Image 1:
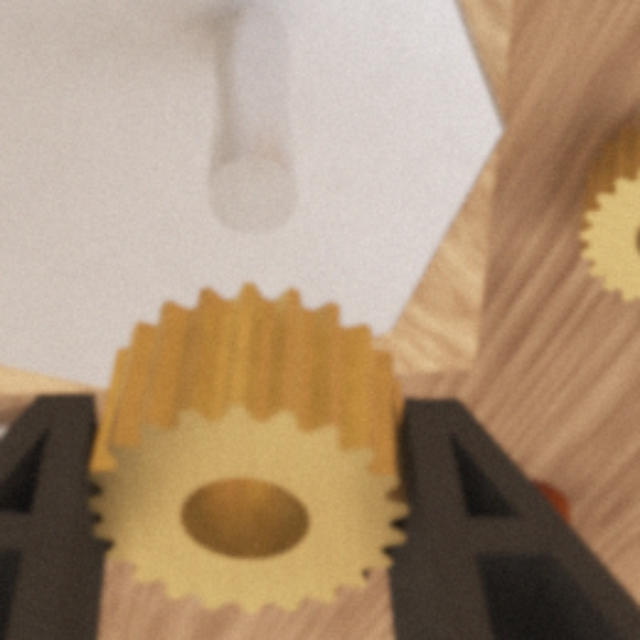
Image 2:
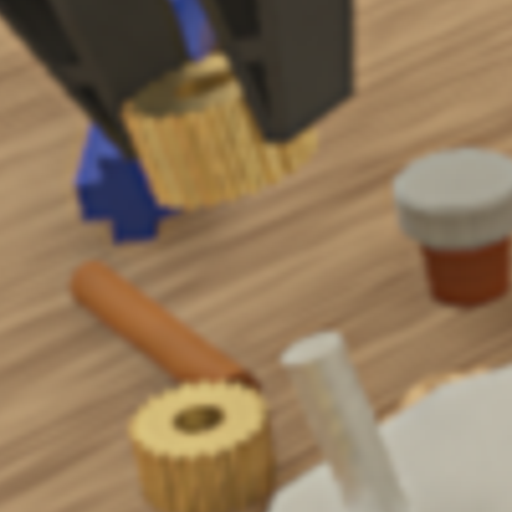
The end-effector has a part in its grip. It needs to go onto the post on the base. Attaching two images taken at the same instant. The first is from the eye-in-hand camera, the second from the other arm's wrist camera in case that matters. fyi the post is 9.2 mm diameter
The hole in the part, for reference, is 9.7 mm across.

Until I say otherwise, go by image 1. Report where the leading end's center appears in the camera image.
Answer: (255, 397)
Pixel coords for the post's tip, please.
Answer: (252, 196)
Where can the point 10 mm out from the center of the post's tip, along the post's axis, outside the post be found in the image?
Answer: (253, 257)
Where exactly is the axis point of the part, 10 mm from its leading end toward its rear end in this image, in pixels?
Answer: (247, 489)
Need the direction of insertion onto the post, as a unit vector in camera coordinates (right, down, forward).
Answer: [-0.01, -0.72, 0.69]
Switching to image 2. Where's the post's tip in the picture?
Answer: (311, 348)
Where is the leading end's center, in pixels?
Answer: (237, 169)
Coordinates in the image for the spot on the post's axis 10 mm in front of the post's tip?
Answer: (286, 287)
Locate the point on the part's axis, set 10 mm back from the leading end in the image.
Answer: (213, 104)
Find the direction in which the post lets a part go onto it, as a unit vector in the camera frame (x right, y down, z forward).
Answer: [0.32, 0.84, 0.45]
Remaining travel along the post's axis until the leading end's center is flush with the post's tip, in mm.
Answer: 28.7 mm
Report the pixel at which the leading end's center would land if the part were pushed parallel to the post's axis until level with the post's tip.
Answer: (311, 347)
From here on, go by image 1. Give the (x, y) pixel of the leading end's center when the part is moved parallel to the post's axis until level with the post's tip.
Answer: (254, 197)
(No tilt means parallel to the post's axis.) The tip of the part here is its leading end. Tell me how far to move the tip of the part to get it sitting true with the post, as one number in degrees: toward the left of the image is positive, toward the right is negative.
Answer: 4°
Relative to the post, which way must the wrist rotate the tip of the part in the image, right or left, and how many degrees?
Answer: Left, 4 degrees
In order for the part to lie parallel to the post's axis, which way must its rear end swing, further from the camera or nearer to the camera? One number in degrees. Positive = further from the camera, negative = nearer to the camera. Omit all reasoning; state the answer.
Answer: 0
